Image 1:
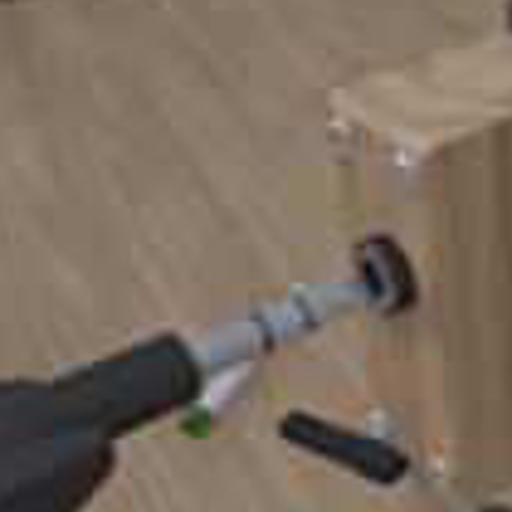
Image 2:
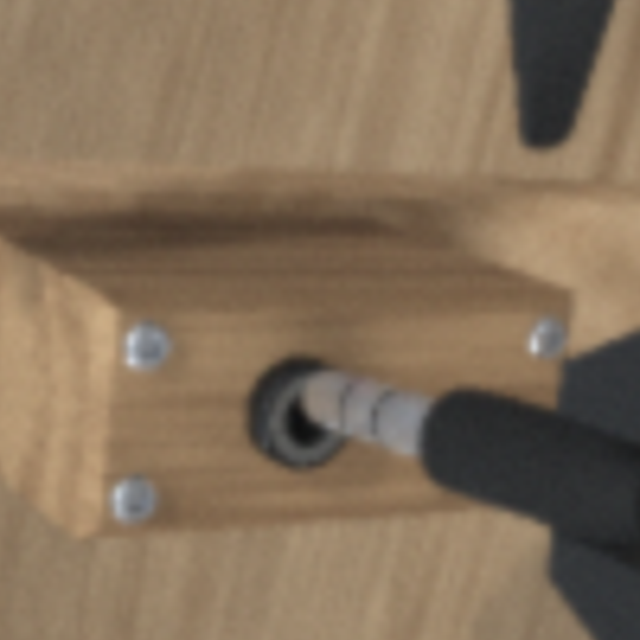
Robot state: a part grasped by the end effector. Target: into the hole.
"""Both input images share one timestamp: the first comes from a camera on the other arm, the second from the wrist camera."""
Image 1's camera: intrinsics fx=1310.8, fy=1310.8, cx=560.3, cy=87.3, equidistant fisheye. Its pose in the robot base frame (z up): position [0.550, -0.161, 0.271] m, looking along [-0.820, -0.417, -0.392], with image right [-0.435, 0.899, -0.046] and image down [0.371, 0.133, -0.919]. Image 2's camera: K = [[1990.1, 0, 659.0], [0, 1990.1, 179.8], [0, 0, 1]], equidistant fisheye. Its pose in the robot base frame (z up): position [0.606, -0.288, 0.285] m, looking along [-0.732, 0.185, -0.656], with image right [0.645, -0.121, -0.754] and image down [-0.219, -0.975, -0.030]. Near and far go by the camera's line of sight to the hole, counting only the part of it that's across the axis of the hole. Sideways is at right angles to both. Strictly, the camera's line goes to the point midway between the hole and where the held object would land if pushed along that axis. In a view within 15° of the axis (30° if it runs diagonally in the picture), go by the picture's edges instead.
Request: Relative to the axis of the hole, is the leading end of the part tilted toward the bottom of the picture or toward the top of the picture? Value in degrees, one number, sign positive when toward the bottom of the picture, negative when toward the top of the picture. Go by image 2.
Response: +5
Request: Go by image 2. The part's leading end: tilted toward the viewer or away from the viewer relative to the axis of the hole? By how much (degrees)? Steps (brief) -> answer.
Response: If it were straight, the part would be seen about 35° from end-on
It's seen about 29° from end-on
Its tail end leans 35 - 29 = 6° toward the viewer, so its leading end points away from the viewer
=> Away, 6°
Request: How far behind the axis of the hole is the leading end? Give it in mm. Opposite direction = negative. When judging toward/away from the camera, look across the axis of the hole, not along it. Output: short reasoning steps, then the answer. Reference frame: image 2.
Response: Image 2: leading end at [325, 396], hole at [310, 418]
Image 1: leading end at [346, 292], hole at [373, 279]
Let g be the gap along the axis, d the offset away from image 2's camera, and s the offset downward in image 2
s ≈ -3.0 mm
In image 2 it looks 0.4 mm out along the axis: 0.57 g + 0.82 d + 0.01 s = 0.4
In image 1 it looks 4.5 mm out along the axis: 0.9 g + 0.37 d + 0.22 s = 4.5
Solving: g = 7.7 mm, d = -4.8 mm
=> -4.8
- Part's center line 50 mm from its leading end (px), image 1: [56, 422]
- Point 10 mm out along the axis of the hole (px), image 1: [319, 303]
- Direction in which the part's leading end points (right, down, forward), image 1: [0.66, -0.25, 0.70]
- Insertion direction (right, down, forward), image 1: [0.75, -0.29, 0.59]
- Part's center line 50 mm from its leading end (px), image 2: [578, 474]
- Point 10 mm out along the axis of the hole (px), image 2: [355, 442]
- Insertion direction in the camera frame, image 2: [-0.64, -0.18, 0.75]
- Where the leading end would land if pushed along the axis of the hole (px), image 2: [291, 378]
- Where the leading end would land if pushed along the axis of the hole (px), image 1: [388, 274]
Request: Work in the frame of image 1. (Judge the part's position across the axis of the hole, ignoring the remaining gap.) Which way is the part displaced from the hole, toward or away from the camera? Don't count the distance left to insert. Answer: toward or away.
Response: toward
